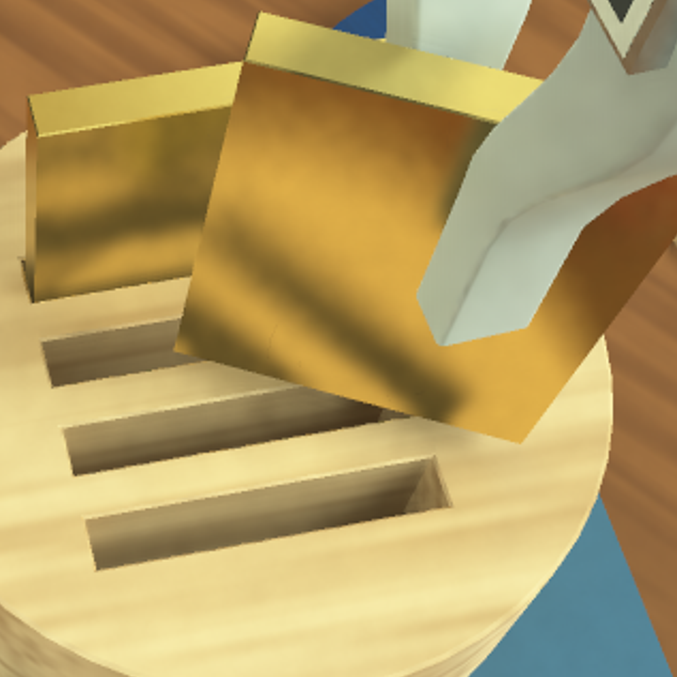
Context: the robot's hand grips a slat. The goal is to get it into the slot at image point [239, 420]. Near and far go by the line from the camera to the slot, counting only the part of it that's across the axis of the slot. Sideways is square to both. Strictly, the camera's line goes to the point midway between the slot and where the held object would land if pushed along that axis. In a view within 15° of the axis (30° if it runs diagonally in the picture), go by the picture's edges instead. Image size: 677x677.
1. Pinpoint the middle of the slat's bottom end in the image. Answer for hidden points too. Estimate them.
(350,377)
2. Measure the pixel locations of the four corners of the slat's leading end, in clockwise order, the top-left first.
(185,311), (528,402), (520,445), (173,352)
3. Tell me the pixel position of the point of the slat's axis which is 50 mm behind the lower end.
(476,107)
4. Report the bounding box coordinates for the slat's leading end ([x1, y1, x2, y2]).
[173, 311, 528, 445]
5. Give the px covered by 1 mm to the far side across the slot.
6.7
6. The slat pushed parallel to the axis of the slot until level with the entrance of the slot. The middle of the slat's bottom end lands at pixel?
(341,399)
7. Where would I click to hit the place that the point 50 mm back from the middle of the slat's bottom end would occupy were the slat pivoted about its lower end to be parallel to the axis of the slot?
(460,91)
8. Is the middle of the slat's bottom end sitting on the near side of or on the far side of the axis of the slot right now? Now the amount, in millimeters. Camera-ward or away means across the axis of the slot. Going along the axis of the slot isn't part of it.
Far side, 7 mm
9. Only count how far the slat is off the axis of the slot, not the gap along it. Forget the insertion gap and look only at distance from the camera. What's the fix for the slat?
Move it toward the camera.
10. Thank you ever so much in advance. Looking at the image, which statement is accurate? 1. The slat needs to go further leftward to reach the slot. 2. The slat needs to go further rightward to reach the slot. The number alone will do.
1
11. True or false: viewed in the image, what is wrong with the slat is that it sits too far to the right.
True
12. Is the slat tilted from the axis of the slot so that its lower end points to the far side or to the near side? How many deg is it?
Far side, 2 deg
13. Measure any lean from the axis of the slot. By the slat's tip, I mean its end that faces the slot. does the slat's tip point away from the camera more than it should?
yes
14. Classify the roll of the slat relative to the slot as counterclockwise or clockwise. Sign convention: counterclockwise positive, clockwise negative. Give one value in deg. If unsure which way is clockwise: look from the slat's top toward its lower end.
-28
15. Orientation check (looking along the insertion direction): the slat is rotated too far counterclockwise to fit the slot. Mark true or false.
False
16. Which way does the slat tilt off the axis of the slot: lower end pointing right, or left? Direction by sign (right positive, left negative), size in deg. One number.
-2
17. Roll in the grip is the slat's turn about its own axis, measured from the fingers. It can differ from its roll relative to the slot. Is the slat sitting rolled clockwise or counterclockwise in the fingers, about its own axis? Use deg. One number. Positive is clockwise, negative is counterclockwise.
+31
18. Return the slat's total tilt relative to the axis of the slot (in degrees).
3 deg
